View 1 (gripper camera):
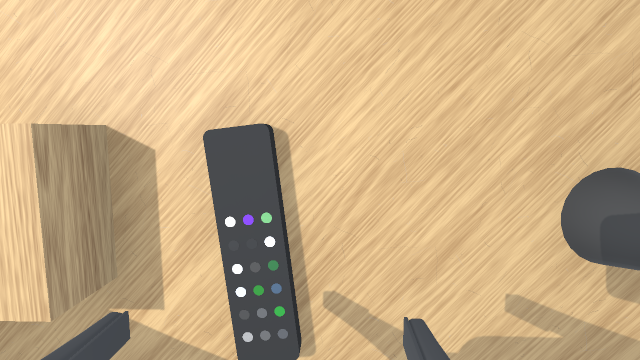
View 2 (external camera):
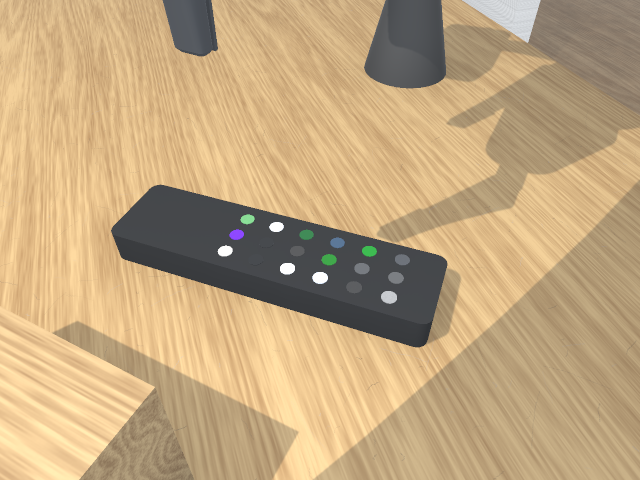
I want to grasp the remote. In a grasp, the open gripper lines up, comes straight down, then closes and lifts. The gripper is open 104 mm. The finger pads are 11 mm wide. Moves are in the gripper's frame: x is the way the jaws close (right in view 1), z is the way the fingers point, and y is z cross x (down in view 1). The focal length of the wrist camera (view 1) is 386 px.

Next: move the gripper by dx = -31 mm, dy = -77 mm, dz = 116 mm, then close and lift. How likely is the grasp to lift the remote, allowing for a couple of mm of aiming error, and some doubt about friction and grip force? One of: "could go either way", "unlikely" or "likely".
could go either way
